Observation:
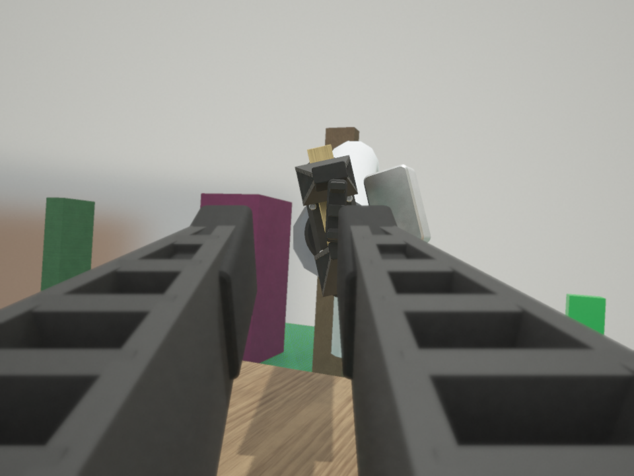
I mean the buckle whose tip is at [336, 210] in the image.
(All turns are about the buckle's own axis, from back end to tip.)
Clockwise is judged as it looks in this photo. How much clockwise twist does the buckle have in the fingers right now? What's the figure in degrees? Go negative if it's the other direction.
16
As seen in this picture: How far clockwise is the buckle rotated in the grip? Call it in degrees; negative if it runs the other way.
16
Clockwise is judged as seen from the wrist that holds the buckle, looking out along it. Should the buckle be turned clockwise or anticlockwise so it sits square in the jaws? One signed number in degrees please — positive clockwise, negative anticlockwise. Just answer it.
16
